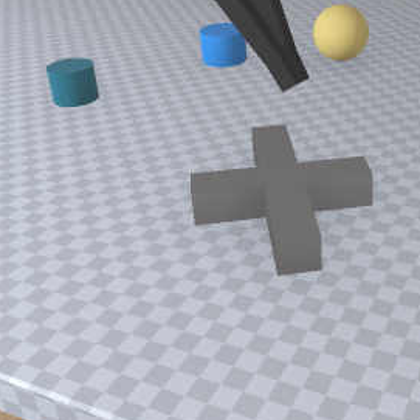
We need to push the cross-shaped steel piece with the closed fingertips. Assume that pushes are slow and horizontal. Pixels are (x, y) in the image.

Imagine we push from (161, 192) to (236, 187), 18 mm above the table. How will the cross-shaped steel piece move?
It slides along with almost no turn.
